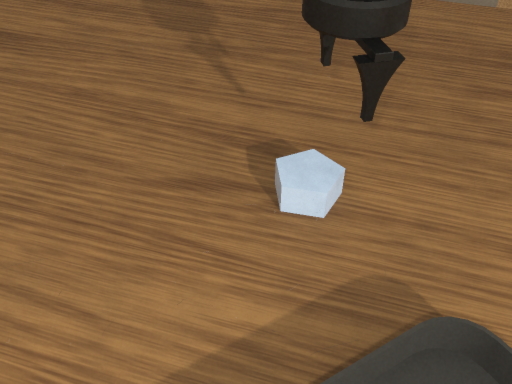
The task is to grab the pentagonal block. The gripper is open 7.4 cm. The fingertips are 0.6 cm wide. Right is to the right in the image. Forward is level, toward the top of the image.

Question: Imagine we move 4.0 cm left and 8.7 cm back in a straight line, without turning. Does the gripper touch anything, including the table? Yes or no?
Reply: No
